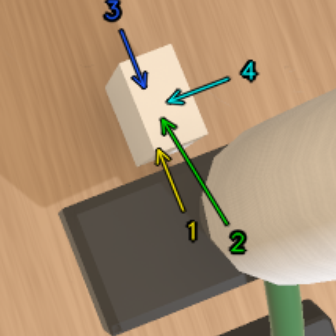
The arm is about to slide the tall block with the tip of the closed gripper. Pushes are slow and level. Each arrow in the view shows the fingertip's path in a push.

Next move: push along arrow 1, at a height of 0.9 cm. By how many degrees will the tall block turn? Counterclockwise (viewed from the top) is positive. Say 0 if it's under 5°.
0
